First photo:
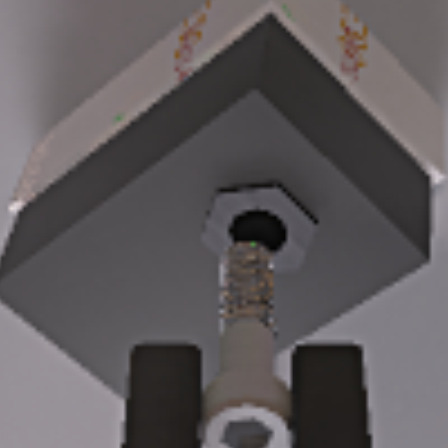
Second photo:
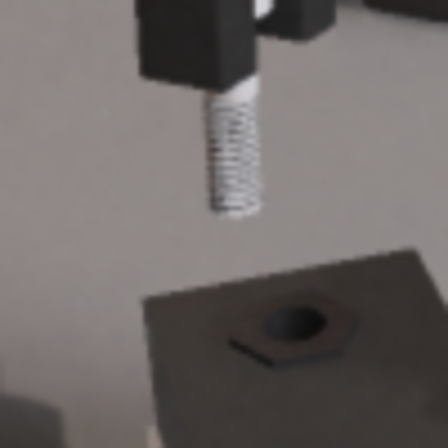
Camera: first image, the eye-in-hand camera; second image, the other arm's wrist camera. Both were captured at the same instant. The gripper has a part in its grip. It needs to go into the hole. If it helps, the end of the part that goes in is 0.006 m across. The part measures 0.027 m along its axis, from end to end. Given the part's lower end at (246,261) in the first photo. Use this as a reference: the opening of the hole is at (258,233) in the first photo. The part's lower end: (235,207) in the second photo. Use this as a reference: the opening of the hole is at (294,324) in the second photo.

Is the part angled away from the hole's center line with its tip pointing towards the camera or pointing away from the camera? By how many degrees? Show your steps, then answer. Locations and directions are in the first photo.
If it were straight, the part would be seen about 39° from end-on
It's seen about 38° from end-on
Its tail end leans 39 - 38 = 1° towards the camera, so its tip points away from the camera
So: Away, 1 deg

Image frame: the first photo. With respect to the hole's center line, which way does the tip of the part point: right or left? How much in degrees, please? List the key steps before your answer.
Tip at (246,261)
20 mm back along its center line: (246,383)
If it were straight, that would be at (224,384)
The difference has a component of 21.7 px right
At about 9.89 px/mm, that's 21.7 / 9.89 = 2.2 mm
Its tail end leans asin(2.2 / 20) = 6° that way, so its tip points left
So: Left, 6 deg

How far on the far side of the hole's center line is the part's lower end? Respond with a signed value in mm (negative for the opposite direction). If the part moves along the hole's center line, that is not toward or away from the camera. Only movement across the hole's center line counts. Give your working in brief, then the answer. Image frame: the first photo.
The first photo: tip at (246,261), hole at (258,233)
The second photo: tip at (235,207), hole at (294,324)
Let g be the gap along the axis, d the offset away from the first photo's camera, and s the offset to the right in the first photo
s ≈ -0.7 mm
In the first photo it looks 3.3 mm out along the axis: 0.61 g + 0.79 d = 3.3
In the second photo it looks 13.1 mm out along the axis: 0.85 g - 0.35 d + 0.4 s = 13.1
Solving: g = 13.2 mm, d = -6.1 mm
So: -6.1
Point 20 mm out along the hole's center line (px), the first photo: (239,341)
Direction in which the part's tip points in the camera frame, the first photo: [0.00, -0.64, 0.77]
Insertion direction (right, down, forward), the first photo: [0.11, -0.65, 0.76]
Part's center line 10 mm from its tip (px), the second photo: (231,120)
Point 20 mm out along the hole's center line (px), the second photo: (278,162)
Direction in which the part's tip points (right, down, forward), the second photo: [0.05, 0.93, 0.36]
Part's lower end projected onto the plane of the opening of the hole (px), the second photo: (246,312)
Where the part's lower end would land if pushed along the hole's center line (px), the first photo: (259,192)

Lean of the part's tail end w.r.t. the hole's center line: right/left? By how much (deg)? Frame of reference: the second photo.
Right, 3 deg
